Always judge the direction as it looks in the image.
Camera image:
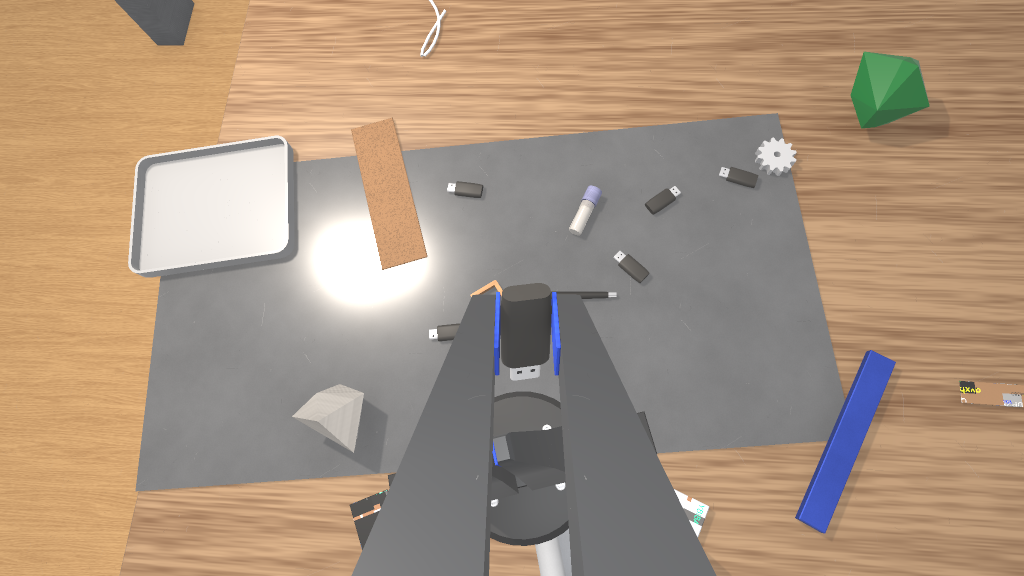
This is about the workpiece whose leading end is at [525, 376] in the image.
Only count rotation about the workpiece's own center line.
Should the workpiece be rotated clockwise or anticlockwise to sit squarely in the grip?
Clockwise
